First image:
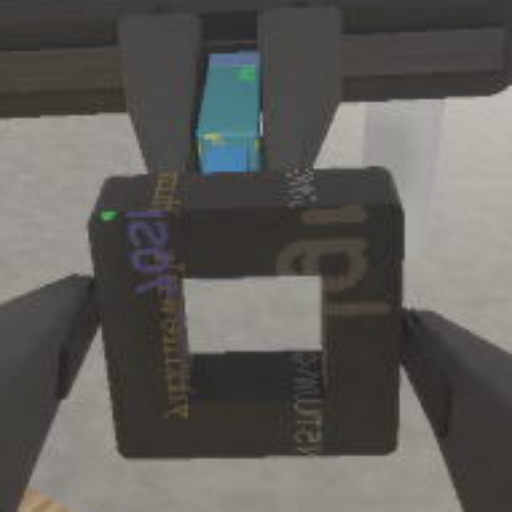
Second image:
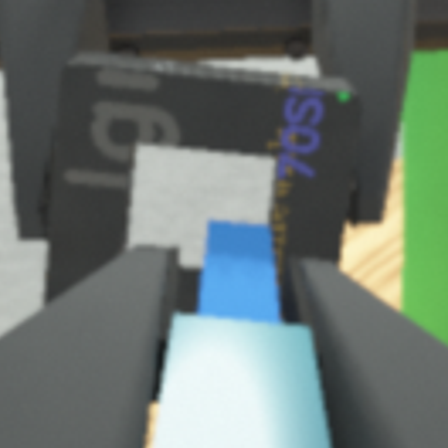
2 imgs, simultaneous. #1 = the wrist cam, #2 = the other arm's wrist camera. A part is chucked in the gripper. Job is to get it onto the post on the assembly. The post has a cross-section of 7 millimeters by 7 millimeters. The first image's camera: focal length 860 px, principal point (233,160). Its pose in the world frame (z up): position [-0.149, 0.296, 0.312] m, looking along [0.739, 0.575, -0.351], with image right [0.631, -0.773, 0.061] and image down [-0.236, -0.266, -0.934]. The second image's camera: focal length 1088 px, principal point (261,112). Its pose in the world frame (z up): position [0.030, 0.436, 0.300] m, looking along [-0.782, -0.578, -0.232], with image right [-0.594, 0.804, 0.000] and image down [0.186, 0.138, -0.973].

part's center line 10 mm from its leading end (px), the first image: (251,339)
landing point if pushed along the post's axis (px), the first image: (252,263)
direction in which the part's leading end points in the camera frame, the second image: [0.02, 0.18, -0.98]
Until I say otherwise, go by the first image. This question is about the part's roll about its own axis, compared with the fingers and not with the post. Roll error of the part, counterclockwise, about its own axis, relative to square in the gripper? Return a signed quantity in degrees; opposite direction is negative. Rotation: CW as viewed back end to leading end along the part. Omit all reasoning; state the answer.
9
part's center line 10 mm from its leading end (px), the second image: (200,202)
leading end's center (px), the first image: (252,294)
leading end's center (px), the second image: (198,223)
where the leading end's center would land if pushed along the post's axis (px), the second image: (195,243)
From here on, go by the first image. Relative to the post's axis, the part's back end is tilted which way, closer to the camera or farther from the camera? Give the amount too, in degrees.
0°
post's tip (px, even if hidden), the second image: (235,247)
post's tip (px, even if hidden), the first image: (219,264)
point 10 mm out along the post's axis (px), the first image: (216,302)
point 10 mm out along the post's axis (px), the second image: (235,223)
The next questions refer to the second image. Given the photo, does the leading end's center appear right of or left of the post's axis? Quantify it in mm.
5 mm left
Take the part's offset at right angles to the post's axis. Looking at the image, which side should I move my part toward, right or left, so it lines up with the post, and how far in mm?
Right, 5 mm
